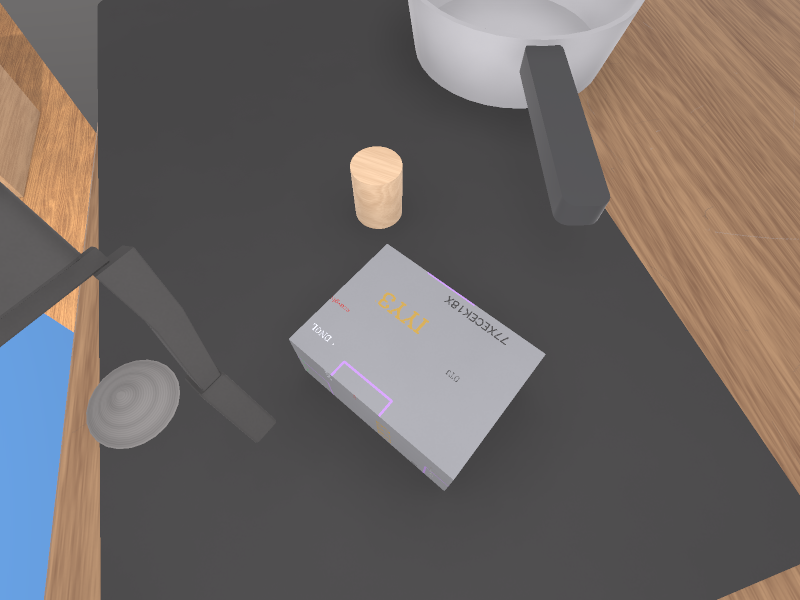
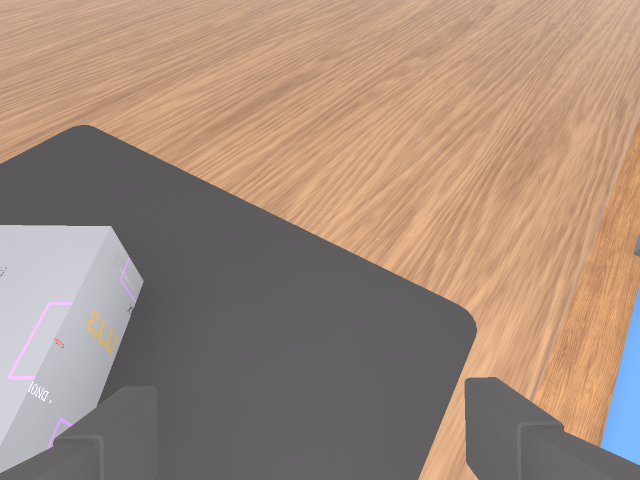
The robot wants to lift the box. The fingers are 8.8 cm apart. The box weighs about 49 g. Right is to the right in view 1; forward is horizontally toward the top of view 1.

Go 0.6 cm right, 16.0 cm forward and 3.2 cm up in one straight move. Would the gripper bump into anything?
No
